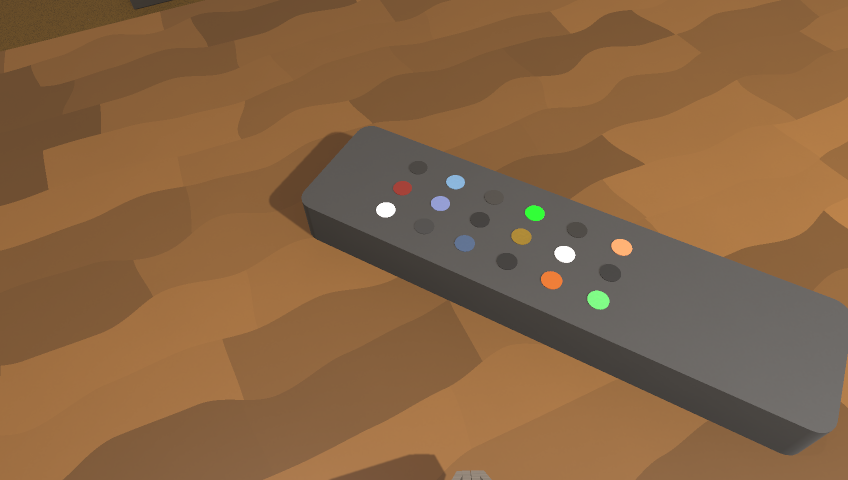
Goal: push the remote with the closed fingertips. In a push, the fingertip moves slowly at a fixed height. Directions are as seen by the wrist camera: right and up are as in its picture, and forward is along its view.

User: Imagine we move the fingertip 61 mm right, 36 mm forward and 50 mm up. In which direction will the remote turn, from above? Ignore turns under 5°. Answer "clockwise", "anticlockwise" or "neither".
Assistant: anticlockwise
